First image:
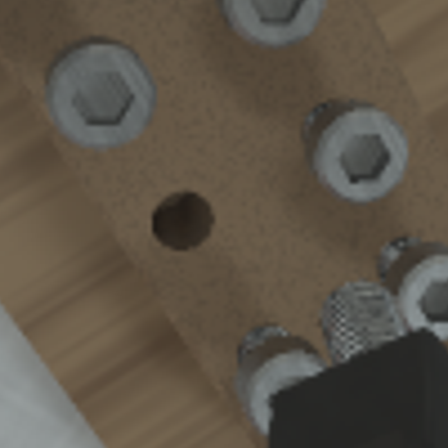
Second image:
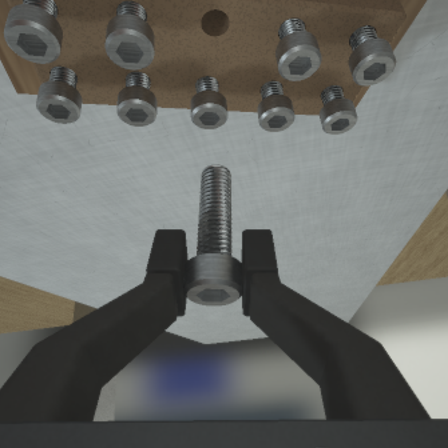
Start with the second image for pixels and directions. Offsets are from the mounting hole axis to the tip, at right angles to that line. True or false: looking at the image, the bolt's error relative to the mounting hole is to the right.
False
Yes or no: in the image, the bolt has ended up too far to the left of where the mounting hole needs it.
Yes
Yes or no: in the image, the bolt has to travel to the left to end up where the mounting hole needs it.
No
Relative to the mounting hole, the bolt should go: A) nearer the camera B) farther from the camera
A
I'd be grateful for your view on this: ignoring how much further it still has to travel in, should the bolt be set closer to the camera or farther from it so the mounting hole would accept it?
closer
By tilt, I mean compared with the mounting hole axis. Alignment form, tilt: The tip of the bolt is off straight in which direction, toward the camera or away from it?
The tip is off straight by 11° away from the camera.
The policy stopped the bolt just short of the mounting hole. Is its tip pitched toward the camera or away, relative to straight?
Its tip is pitched away from the camera.
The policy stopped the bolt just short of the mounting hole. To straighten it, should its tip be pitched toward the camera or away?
Its tip should be pitched toward the camera.
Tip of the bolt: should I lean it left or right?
Left.
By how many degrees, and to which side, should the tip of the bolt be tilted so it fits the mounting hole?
4° to the left
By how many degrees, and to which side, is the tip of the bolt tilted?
4° to the right
